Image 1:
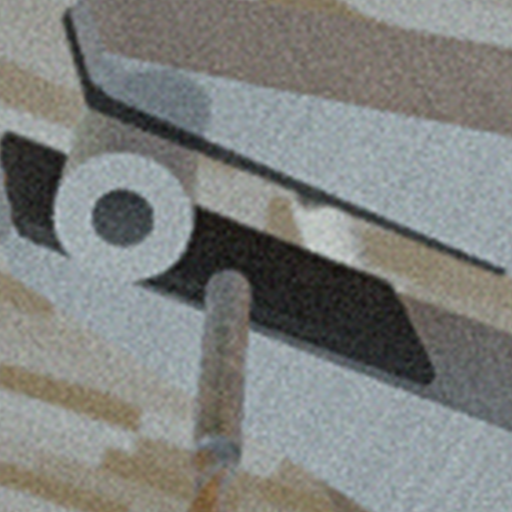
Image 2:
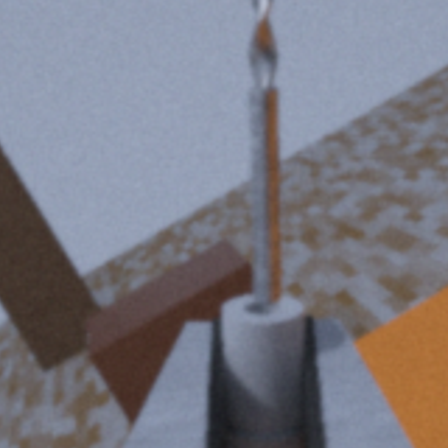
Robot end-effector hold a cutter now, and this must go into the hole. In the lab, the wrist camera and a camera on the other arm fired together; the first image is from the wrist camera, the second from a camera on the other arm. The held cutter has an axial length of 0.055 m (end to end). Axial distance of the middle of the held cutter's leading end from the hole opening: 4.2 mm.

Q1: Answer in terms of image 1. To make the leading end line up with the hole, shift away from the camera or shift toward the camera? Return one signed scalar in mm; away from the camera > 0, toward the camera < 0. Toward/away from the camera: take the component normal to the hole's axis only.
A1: -2.5
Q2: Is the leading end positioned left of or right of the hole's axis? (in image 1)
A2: Right
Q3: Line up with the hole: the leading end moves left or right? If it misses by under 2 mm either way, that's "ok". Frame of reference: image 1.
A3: Left
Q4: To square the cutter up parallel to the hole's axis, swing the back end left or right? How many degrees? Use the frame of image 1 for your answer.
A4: 0°
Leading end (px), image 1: (228, 289)
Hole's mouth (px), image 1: (122, 218)
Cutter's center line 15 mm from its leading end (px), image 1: (221, 386)
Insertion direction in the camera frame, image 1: [0.03, -0.51, 0.86]
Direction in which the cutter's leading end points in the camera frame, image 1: [0.03, -0.51, 0.86]
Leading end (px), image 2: (267, 301)
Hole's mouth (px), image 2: (262, 307)
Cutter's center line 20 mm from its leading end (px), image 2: (264, 129)
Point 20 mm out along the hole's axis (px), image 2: (259, 151)
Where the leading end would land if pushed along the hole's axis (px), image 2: (268, 334)
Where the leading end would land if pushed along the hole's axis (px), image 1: (230, 265)
